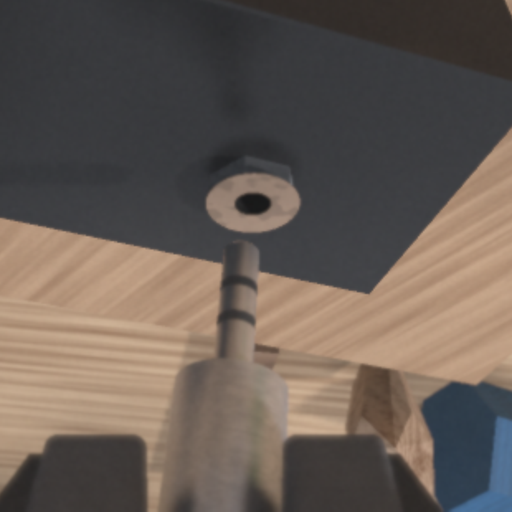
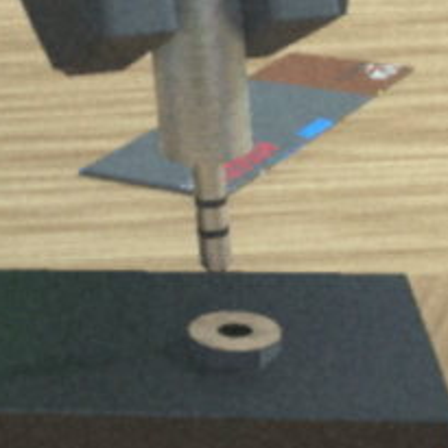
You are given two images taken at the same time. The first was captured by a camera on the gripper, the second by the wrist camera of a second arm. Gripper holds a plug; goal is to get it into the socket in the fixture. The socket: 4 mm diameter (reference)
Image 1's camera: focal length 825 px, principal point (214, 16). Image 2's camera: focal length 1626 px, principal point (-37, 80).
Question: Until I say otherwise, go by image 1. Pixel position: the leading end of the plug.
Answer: (241, 247)
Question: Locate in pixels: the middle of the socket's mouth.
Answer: (252, 203)
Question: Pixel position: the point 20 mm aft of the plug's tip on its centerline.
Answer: (225, 461)
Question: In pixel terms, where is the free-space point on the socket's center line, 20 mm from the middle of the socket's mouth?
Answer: (261, 388)
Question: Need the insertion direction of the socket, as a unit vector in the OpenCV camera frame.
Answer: [0.00, -0.64, 0.77]
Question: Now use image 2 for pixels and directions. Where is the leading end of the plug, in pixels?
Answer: (216, 267)
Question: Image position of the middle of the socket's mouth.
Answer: (234, 330)
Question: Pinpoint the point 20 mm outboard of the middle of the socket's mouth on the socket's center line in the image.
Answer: (236, 159)
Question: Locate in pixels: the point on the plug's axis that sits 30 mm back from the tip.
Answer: (193, 5)
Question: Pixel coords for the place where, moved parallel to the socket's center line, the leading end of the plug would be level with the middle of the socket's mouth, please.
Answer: (216, 325)
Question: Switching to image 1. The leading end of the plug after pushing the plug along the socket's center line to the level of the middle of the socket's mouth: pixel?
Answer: (240, 191)
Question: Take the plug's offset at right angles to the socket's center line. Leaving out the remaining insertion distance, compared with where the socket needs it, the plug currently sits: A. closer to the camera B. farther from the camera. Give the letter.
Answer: A
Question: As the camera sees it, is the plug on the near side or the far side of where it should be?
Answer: the near side
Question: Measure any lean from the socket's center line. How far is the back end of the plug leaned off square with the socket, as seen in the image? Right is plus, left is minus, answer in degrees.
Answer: -5°
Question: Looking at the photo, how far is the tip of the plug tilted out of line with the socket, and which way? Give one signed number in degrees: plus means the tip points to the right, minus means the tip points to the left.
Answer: 5°
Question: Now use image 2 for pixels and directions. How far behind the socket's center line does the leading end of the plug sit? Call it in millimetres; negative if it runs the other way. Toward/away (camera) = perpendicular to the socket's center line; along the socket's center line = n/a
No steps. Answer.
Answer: +1.3
